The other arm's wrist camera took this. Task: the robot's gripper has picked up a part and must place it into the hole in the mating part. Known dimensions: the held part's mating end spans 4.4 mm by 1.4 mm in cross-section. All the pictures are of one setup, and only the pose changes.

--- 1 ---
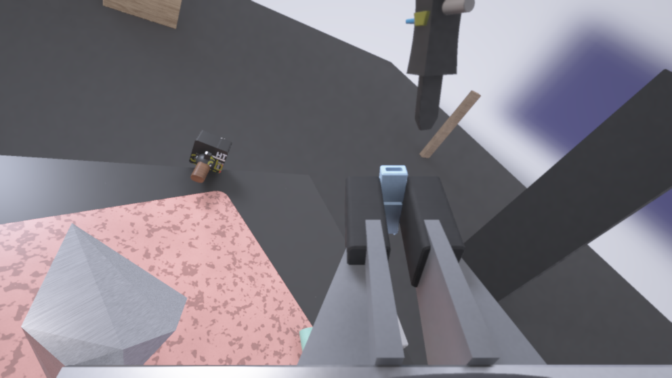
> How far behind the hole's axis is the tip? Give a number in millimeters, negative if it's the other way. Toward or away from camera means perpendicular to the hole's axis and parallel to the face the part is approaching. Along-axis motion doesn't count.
-21.2
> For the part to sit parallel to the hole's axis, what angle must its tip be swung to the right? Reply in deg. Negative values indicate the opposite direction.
-4
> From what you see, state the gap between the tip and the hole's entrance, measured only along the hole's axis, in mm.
24.8 mm

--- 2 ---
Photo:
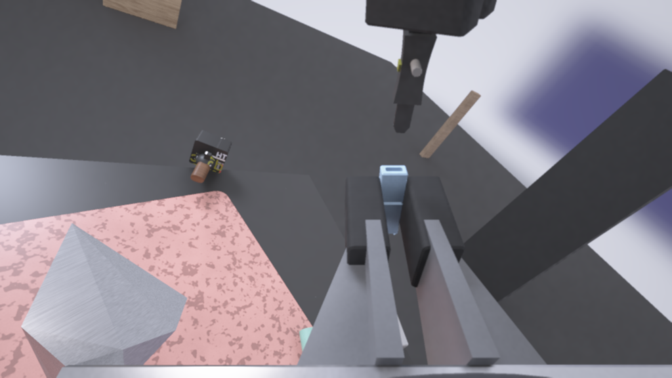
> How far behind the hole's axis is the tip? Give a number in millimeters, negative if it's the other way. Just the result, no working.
2.1
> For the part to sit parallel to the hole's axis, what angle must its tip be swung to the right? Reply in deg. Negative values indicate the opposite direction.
3
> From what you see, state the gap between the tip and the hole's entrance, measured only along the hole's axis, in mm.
11.1 mm

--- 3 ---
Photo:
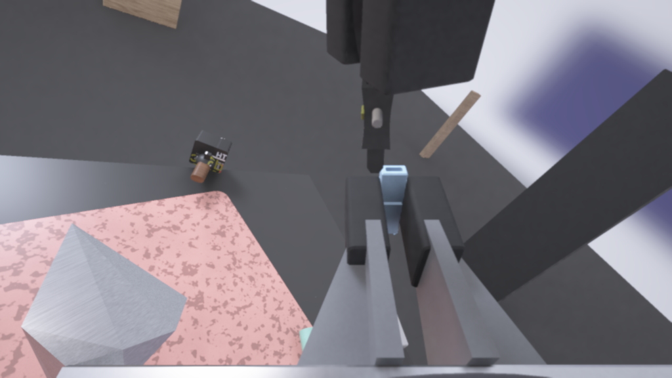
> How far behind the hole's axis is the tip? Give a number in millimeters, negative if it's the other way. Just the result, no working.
-7.3
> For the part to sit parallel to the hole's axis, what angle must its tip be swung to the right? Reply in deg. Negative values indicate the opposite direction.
-2
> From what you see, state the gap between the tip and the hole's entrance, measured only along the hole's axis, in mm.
3.4 mm

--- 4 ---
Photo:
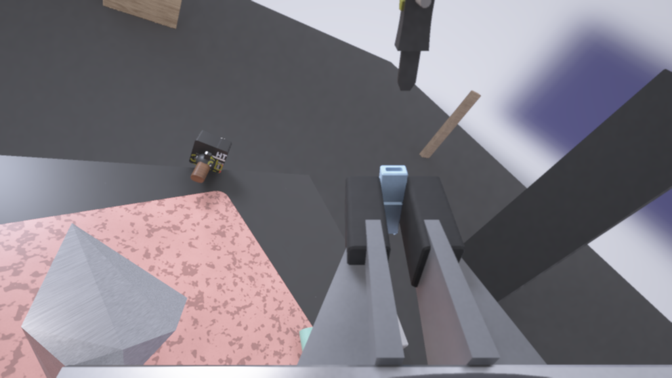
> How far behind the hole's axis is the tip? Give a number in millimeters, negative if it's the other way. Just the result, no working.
0.0
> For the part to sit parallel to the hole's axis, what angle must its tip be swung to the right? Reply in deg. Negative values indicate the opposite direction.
0
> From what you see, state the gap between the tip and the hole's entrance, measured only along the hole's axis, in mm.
23.8 mm

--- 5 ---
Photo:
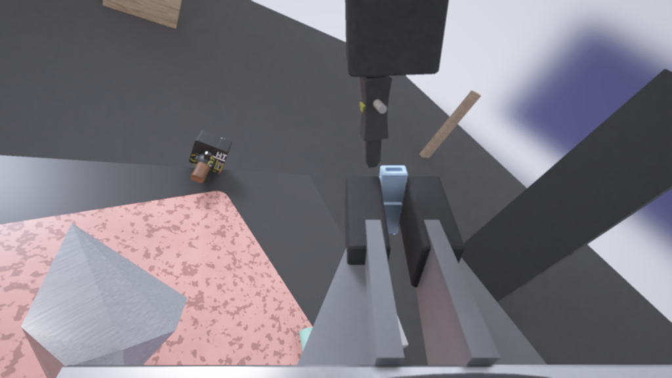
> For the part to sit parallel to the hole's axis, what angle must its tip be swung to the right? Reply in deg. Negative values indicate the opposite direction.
-3
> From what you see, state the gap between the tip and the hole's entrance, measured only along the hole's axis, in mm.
0.2 mm

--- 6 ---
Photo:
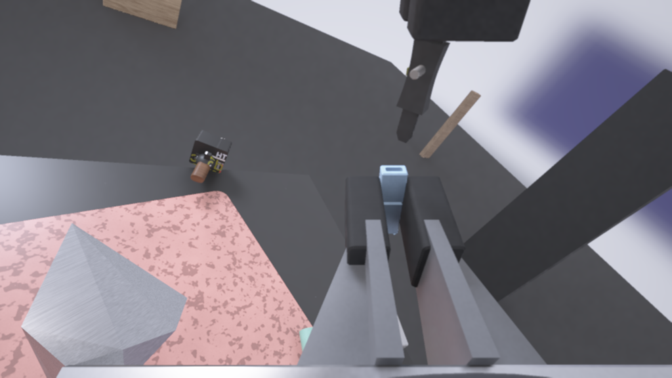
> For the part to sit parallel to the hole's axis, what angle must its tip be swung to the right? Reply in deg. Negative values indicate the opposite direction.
7
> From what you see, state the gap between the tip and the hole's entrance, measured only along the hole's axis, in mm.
9.6 mm

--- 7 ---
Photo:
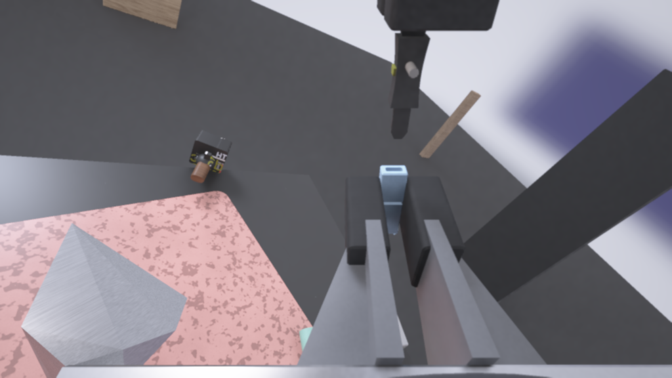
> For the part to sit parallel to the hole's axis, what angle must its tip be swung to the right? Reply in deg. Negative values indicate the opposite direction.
0
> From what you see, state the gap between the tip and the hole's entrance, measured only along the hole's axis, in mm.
10.4 mm

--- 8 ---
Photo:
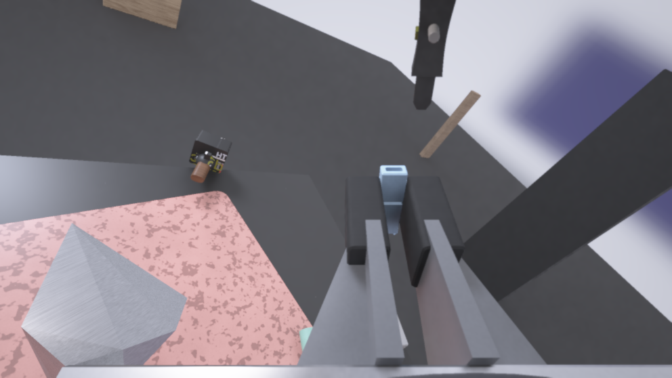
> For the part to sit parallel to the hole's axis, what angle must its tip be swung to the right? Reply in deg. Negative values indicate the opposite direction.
-2
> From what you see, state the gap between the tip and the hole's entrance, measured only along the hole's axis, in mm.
18.9 mm
